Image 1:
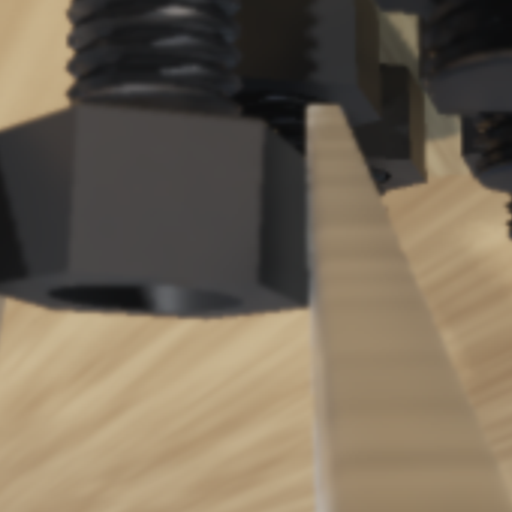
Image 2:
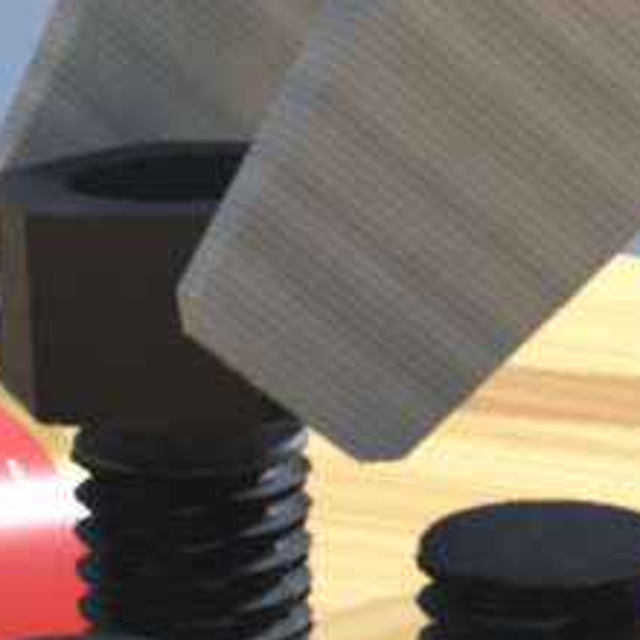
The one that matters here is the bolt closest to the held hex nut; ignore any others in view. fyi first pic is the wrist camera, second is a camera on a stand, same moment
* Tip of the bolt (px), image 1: (154,119)
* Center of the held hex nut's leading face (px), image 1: (153,147)
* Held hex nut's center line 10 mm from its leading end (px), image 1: (146,295)
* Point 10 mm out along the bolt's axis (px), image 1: (155,265)
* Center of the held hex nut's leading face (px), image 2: (206,384)
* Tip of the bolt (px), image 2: (190,429)
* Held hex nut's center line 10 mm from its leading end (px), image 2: (197,180)
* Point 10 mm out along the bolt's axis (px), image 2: (184,228)
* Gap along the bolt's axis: 2 mm
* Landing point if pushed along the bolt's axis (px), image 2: (208,426)
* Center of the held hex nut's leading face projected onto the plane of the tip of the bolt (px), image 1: (153,116)
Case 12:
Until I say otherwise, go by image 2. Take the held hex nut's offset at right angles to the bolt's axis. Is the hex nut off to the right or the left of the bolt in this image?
The right
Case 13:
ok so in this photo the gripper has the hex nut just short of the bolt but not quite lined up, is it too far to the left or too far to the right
too far to the right
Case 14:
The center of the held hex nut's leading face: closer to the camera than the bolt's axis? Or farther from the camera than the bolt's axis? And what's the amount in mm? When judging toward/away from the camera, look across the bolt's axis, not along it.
0 mm
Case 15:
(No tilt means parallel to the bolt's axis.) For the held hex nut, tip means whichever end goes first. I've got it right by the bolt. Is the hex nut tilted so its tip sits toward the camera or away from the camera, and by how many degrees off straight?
Tip toward the camera, 3°
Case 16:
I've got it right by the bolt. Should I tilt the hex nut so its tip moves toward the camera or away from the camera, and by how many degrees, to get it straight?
Tip away from the camera, 3°
